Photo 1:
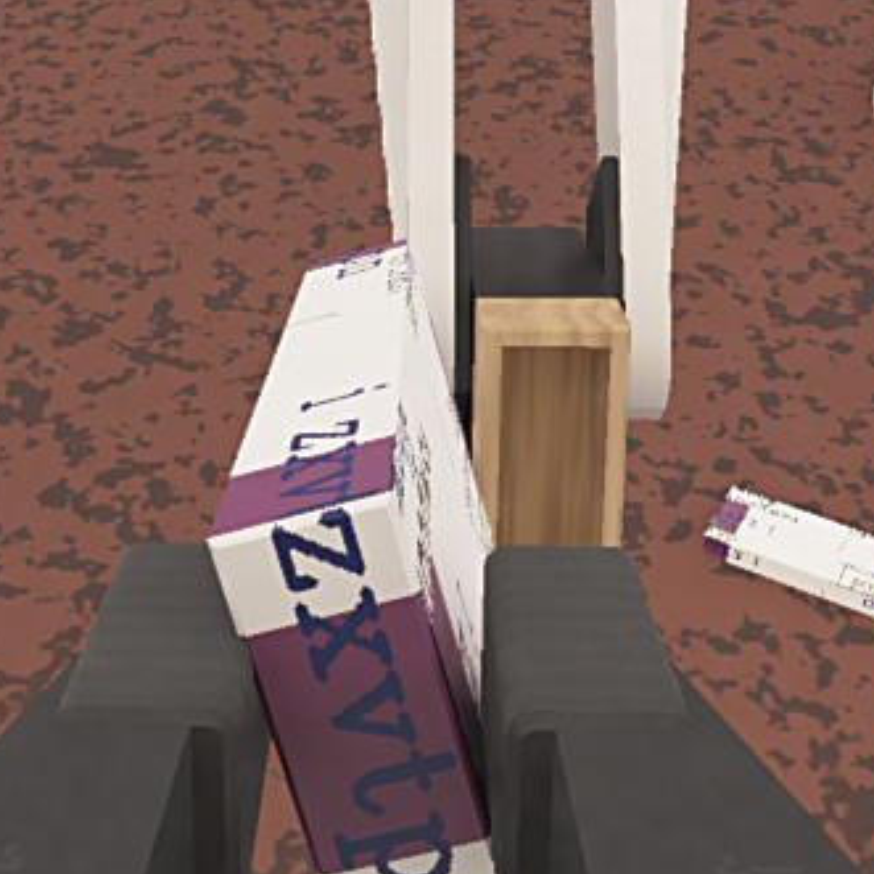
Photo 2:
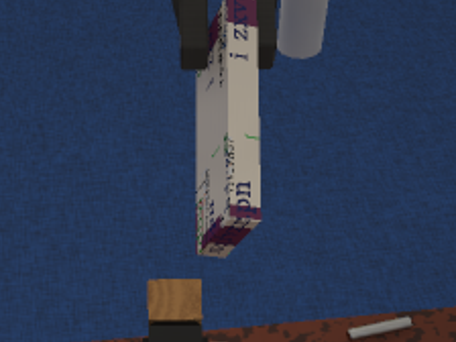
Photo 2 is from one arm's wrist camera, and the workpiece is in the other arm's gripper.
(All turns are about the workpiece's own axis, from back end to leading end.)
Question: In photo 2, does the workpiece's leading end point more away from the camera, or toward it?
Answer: toward
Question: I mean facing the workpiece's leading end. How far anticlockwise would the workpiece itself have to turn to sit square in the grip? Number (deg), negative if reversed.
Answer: 16
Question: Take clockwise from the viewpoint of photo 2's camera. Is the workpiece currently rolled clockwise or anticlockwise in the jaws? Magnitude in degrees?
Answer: 16 degrees clockwise
